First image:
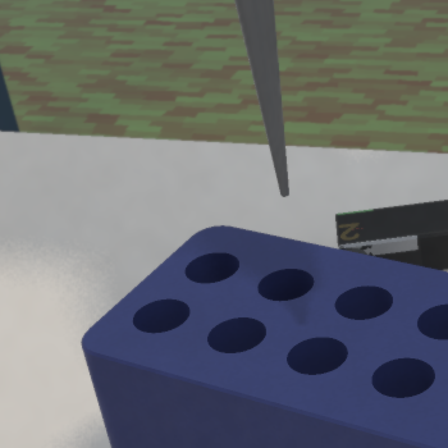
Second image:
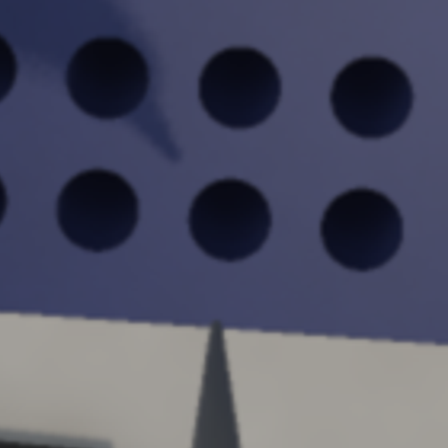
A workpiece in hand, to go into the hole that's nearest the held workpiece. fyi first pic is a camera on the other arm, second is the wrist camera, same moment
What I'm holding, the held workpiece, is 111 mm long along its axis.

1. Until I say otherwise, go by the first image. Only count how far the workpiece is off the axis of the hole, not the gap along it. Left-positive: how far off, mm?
0.9 mm

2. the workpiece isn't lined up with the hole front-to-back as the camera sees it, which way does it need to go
forward, toward the camera
